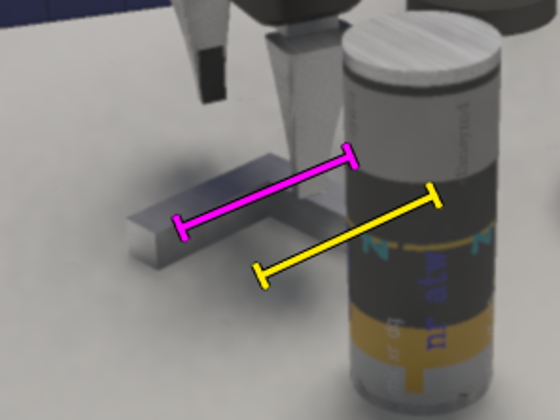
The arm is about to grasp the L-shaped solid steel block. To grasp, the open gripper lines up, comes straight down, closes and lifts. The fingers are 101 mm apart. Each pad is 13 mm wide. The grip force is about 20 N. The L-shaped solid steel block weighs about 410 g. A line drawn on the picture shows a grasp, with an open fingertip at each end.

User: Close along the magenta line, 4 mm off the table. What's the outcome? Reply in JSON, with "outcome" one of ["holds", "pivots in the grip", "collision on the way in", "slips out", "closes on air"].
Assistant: {"outcome": "collision on the way in"}
